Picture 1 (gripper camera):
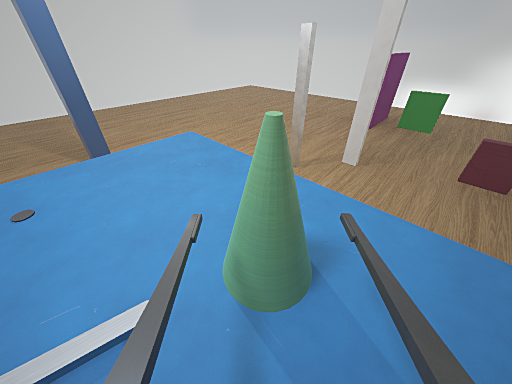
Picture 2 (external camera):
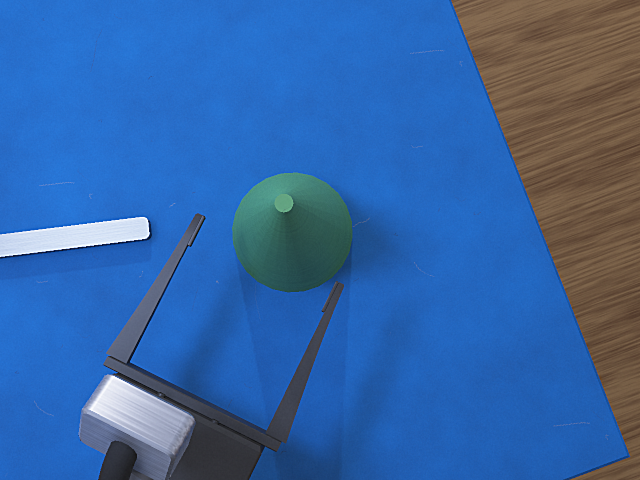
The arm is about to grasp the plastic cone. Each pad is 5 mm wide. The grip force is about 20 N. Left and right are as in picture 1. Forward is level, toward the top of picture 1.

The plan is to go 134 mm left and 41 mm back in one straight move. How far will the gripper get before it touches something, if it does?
All the way
